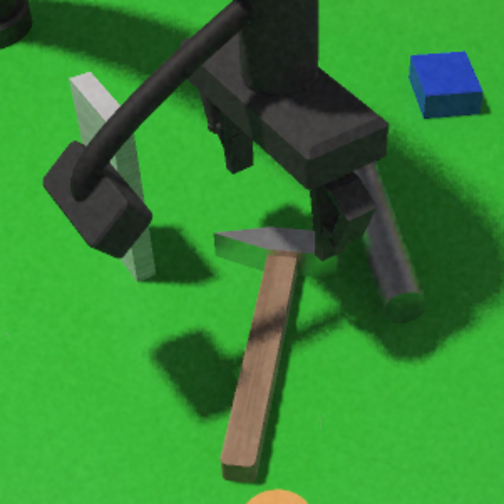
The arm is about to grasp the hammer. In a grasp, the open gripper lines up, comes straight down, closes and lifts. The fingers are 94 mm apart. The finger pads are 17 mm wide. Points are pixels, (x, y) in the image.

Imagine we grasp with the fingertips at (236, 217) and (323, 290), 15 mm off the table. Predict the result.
It's held firmly, and lifts cleanly.
